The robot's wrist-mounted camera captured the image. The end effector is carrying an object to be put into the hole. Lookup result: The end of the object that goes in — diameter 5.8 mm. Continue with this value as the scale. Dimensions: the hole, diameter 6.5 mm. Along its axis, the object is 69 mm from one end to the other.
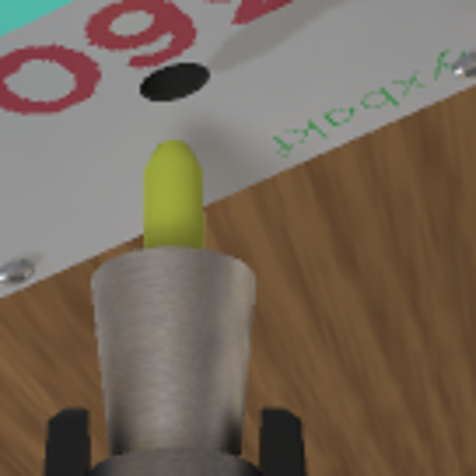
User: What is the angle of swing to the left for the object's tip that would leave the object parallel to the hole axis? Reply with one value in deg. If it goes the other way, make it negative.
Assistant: 13
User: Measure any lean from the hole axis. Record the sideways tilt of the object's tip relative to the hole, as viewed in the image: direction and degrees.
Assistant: Right, 13°
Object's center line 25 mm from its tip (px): x=174, y=419
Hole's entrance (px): x=174, y=82
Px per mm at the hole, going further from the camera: 4.9
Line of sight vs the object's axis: 63 deg
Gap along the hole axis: 5 mm
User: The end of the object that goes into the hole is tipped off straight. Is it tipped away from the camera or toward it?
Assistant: away
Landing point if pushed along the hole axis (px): x=161, y=103
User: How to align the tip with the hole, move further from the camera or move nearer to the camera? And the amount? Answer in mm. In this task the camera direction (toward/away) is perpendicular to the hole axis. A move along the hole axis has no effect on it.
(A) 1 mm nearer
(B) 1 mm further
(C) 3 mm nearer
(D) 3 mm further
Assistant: C
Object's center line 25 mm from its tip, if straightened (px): x=238, y=413
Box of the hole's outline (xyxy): [142, 64, 206, 99]
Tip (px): x=173, y=148
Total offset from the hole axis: 4 mm
